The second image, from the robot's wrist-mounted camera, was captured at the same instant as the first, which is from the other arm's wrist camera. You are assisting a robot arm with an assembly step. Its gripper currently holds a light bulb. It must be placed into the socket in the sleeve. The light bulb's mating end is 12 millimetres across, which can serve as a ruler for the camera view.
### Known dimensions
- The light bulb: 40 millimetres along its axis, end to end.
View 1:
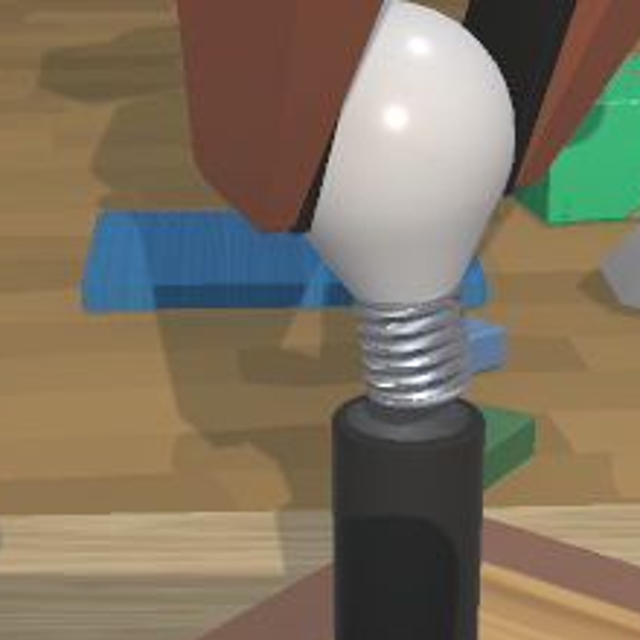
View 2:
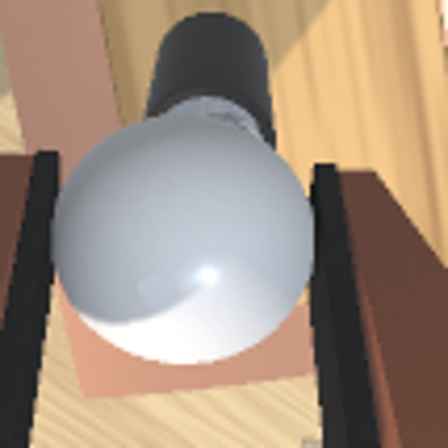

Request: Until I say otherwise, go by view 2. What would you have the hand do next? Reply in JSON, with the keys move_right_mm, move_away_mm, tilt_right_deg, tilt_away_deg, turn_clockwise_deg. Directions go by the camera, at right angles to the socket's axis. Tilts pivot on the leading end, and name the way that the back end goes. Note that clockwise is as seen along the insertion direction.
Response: {"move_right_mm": -1.6, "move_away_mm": 0.0, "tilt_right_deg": 7, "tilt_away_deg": 3, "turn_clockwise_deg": 0}

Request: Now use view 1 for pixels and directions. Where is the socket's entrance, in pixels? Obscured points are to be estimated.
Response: (408, 416)

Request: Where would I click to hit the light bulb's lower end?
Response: (419, 387)

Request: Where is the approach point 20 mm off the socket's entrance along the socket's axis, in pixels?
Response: (411, 233)

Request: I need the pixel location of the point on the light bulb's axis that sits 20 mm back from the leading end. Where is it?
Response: (396, 205)

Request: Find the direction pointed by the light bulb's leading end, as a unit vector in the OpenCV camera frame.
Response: [0.11, 0.83, 0.55]

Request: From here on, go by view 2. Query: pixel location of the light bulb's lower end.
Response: (220, 156)

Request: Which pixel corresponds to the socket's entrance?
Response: (207, 147)

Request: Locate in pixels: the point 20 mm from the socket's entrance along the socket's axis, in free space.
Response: (204, 213)

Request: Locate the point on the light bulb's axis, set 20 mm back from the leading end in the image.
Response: (194, 214)

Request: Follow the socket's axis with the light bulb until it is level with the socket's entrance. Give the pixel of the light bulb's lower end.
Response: (220, 147)

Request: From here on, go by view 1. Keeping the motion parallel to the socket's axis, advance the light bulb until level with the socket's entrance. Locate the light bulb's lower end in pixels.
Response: (419, 412)

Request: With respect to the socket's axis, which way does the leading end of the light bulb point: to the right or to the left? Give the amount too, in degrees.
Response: 8° right

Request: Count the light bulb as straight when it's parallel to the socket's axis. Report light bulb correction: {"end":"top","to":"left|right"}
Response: {"end":"top","to":"right"}
